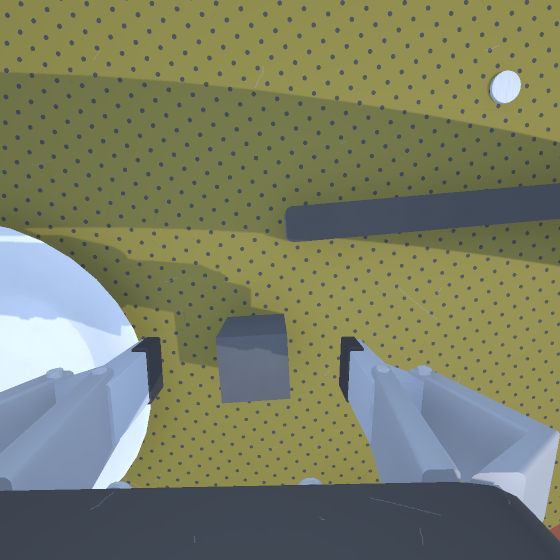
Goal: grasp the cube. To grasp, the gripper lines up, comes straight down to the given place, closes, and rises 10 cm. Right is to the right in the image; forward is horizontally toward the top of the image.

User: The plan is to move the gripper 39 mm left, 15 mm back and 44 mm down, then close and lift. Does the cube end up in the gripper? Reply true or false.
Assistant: false
